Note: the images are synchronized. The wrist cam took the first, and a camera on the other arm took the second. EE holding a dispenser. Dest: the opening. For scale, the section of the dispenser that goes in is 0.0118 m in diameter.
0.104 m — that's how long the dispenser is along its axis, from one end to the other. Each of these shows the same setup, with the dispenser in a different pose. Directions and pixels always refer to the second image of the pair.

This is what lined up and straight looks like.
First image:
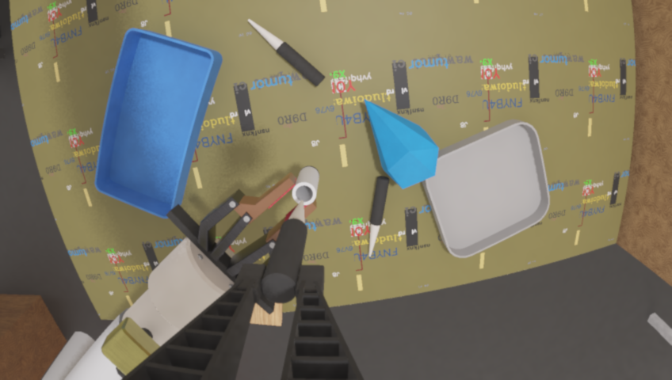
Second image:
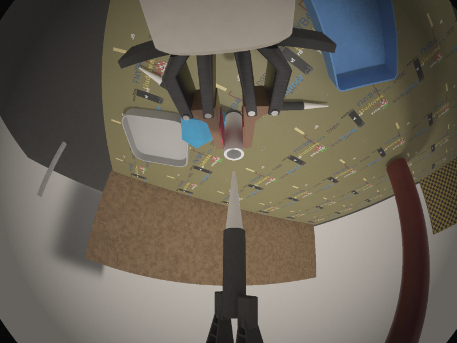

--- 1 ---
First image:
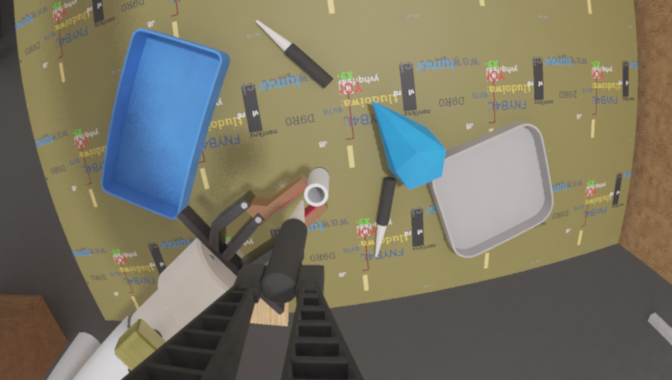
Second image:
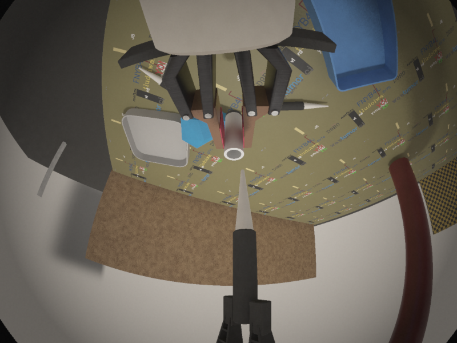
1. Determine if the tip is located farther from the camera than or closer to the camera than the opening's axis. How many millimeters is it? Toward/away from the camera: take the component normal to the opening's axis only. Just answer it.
5.5 mm closer
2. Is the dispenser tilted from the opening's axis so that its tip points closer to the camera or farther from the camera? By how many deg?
0°
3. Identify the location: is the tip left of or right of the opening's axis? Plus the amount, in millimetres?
6.5 mm right
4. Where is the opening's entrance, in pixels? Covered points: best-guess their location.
(233, 154)

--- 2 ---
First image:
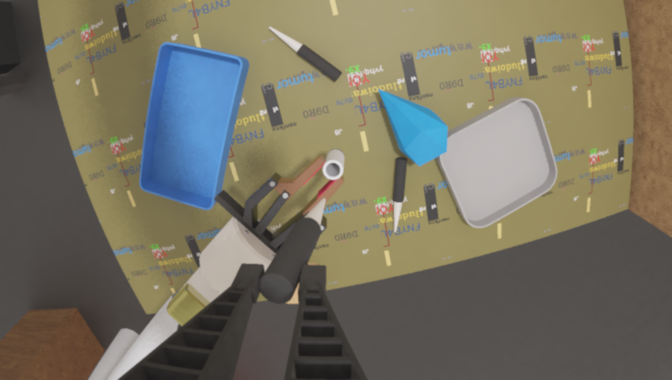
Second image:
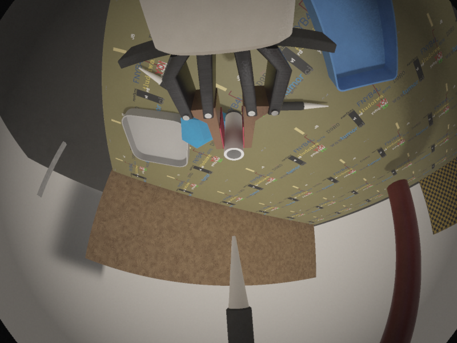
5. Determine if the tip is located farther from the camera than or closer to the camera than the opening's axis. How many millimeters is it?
3.5 mm closer
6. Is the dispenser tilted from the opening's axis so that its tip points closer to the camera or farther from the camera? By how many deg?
5° farther
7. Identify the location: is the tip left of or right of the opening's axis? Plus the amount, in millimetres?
0.3 mm left
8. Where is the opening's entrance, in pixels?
(233, 154)
